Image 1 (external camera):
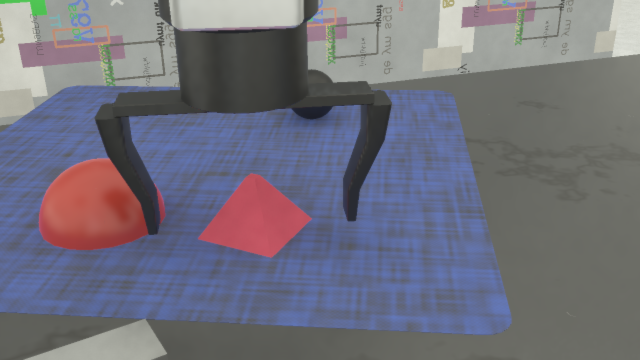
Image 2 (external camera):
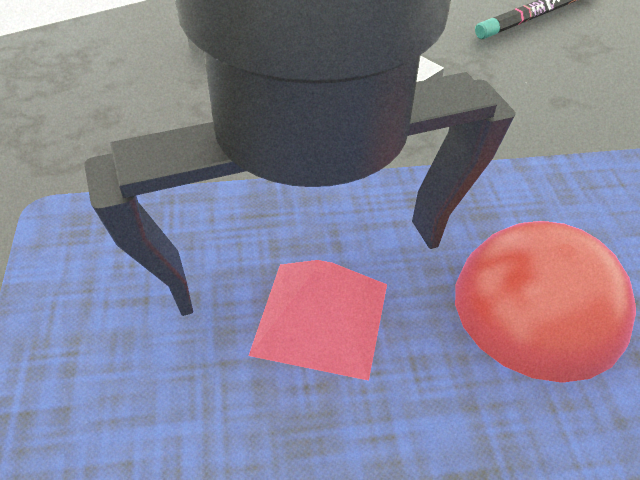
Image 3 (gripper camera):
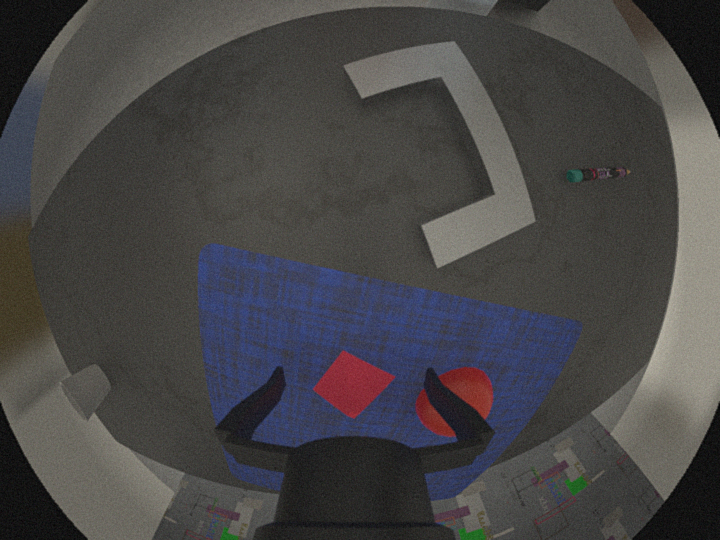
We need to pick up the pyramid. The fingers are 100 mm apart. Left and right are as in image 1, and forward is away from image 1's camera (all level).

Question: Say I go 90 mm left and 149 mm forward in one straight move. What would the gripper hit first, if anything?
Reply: The dome
